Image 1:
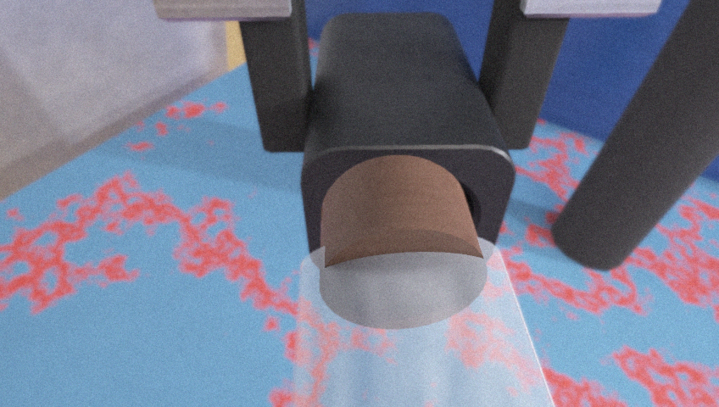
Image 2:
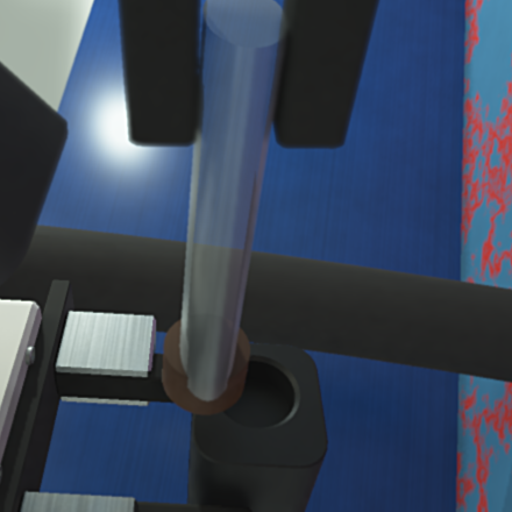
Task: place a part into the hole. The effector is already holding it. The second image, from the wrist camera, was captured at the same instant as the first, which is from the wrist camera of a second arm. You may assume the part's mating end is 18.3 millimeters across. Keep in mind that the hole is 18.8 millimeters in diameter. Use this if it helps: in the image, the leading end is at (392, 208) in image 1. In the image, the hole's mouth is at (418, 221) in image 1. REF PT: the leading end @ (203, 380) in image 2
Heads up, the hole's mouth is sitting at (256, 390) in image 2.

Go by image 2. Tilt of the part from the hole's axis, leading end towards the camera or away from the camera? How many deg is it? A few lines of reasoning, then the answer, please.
Leading end at (203, 380)
50 mm back along its center line: (223, 201)
If it were straight, that would be at (216, 207)
The difference has a component of 6.8 px away from the camera
At about 3.72 px/mm, that's 6.8 / 3.72 = 1.8 mm
Its tail end leans asin(1.8 / 50) = 2° that way, so its leading end points towards the camera
Answer: 2° towards
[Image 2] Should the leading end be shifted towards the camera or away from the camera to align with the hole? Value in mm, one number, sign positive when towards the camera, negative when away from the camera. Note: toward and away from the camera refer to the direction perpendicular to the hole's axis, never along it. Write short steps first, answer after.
Image 2: leading end at (203, 380), hole at (256, 390)
Image 1: leading end at (392, 208), hole at (418, 221)
Let g be the gap along the axis, d the offset away from image 2's camera, and s the offset to the right in image 2
s ≈ -12.6 mm
In image 2 it looks -0.6 mm out along the axis: 0.57 g + 0.82 d + 0.06 s = -0.6
In image 1 it looks -3.1 mm across the axis (right is positive): 0.95 d - 0.32 s = -3.1
Solving: g = 11.1 mm, d = -7.5 mm
Answer: -7.5
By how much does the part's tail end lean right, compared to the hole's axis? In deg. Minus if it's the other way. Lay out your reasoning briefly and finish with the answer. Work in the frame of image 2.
Leading end at (203, 380)
50 mm back along its center line: (223, 201)
If it were straight, that would be at (216, 207)
The difference has a component of 5.2 px right
At about 5.92 px/mm, that's 5.2 / 5.92 = 0.9 mm
Its tail end leans asin(0.9 / 50) = 1° that way, so its leading end points left
Answer: 1
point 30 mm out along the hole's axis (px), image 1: (446, 401)
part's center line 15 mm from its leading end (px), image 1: (406, 309)
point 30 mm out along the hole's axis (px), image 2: (272, 308)
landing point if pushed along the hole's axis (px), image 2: (200, 408)
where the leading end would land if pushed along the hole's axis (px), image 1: (387, 157)
